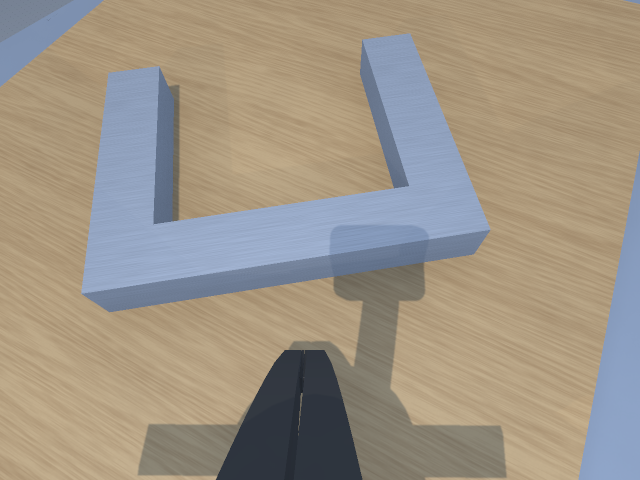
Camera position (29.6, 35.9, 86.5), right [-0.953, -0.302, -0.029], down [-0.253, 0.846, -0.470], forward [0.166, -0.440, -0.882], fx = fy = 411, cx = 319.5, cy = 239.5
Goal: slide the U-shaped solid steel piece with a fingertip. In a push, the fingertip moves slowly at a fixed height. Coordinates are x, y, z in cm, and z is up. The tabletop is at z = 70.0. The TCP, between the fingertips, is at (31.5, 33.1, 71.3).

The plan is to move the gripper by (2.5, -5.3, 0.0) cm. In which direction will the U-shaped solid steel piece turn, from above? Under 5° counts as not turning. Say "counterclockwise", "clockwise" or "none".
none

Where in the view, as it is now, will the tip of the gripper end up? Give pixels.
(288, 220)
